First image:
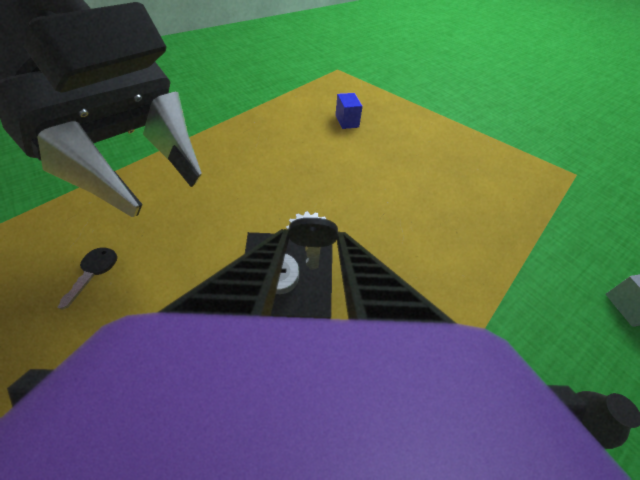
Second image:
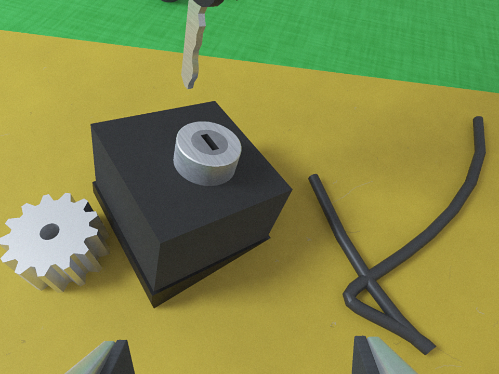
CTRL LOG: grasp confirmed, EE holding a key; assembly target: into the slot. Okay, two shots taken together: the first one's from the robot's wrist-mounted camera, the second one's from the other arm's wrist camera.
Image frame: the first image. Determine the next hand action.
Move the key 21 mm left and 4 mm to the far side. Then guide it straight in.
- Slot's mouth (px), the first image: (279, 270)
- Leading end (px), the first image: (311, 267)
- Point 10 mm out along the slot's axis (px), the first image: (278, 265)
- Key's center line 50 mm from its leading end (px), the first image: (313, 229)
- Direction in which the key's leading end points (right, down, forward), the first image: [-0.05, 0.47, 0.88]
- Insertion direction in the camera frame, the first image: [-0.05, 0.45, 0.89]
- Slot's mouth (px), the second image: (209, 142)
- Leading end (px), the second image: (188, 86)
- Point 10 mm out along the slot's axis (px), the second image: (214, 122)
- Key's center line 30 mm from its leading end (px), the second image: (197, 11)
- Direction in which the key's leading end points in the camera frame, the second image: [-0.23, 0.64, 0.73]
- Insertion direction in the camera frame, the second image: [-0.25, 0.65, 0.72]
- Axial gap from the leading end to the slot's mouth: 11 mm
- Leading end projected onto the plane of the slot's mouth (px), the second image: (185, 108)
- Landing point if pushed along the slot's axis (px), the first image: (311, 273)
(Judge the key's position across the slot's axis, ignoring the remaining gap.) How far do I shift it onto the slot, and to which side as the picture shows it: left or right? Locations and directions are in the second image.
12 mm to the right
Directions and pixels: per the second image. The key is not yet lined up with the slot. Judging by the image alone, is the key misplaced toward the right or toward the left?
Toward the left
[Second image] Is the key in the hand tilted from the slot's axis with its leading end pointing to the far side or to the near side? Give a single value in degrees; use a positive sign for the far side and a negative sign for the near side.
1
